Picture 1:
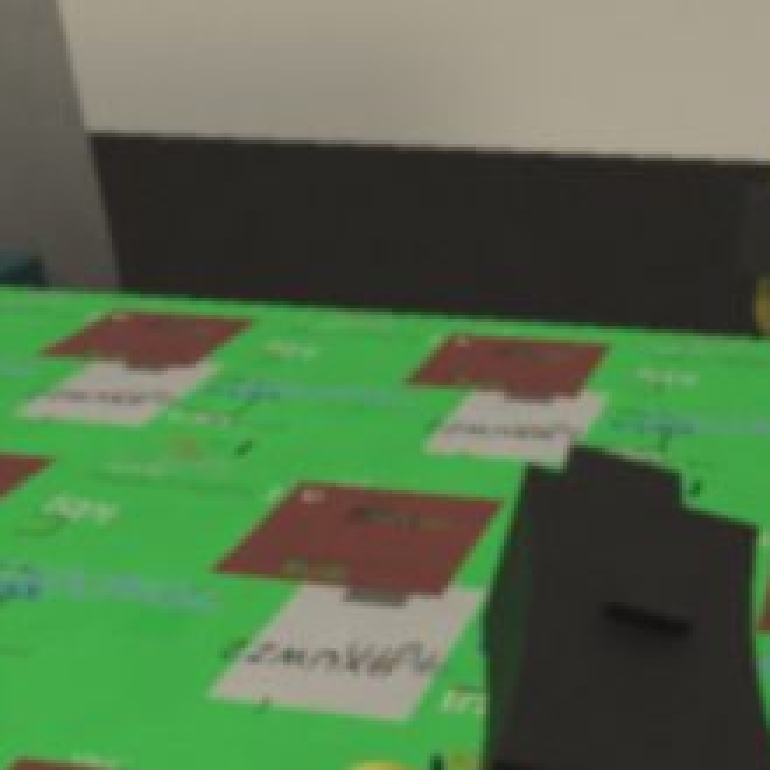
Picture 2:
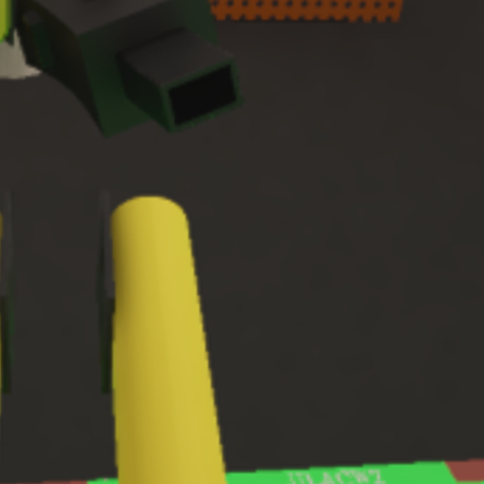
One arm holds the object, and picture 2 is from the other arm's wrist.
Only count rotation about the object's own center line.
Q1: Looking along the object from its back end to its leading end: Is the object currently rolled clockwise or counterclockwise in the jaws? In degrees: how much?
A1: 17° clockwise
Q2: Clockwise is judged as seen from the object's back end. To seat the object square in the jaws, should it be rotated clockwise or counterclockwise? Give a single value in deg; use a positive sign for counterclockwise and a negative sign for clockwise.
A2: 17
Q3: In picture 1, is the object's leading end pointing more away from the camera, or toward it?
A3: Away
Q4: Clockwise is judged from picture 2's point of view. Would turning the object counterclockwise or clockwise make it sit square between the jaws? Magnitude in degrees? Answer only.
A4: 17° clockwise
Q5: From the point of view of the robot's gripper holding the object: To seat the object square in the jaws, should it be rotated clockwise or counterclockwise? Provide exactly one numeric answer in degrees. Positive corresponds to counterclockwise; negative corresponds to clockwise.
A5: 17
